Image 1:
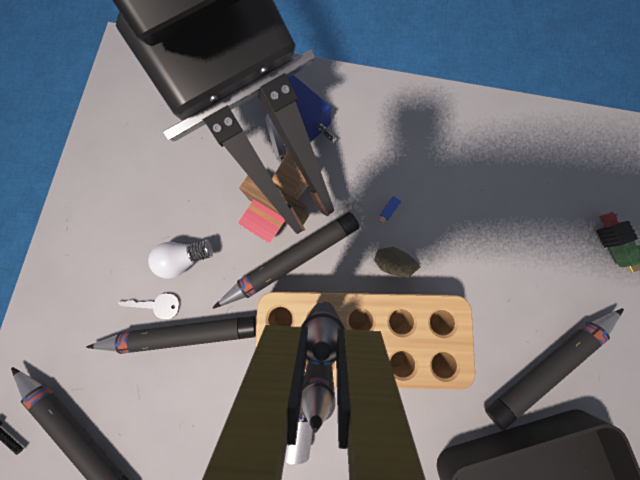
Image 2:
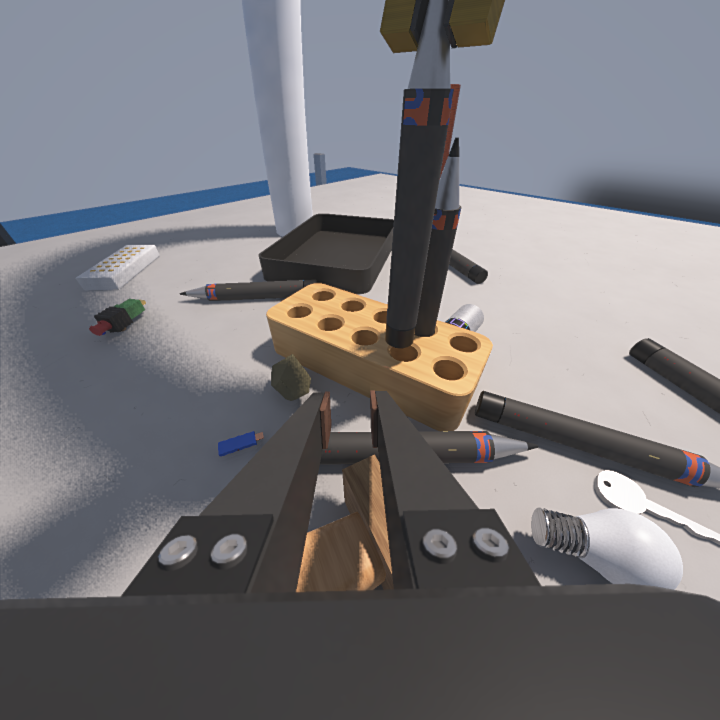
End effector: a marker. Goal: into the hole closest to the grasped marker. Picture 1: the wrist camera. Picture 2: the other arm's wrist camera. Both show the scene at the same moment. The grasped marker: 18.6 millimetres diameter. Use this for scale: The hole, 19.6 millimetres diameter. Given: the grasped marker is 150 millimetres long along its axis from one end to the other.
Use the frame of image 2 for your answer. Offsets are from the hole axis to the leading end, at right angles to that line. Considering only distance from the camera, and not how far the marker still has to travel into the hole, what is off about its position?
It is too close to the camera

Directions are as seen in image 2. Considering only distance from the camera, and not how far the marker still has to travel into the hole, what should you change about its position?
Move it farther from the camera

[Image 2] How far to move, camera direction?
4.4 mm away from the camera.

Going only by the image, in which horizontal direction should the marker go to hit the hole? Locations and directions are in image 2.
Rightward
